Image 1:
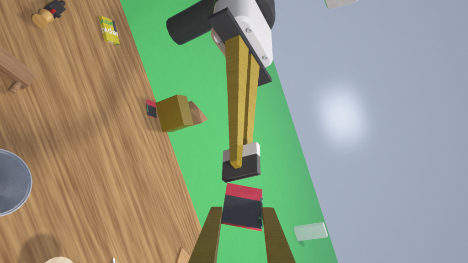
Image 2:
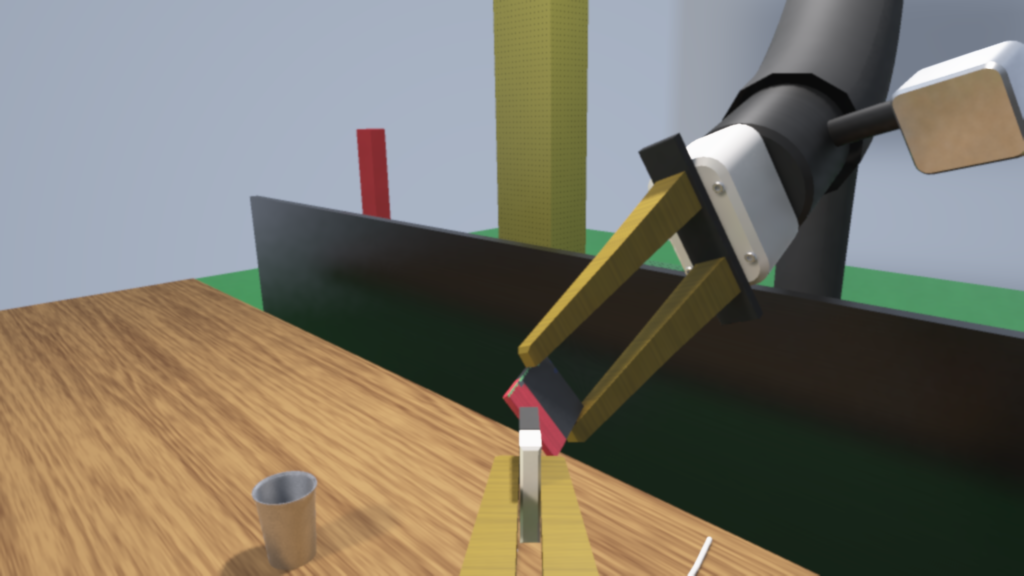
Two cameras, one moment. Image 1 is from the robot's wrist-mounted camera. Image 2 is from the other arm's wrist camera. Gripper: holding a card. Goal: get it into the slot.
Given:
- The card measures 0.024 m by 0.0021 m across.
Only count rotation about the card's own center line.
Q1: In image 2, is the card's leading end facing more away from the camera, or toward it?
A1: Toward
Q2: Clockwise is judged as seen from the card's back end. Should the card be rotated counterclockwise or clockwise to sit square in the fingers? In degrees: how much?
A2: Counterclockwise, 10°
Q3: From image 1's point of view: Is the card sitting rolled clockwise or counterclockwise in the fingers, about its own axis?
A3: Clockwise
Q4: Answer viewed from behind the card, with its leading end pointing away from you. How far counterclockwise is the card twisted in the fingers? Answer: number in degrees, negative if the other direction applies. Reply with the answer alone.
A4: -10
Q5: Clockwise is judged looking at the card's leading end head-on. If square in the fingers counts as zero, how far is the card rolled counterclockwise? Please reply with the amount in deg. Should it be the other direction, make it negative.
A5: 10
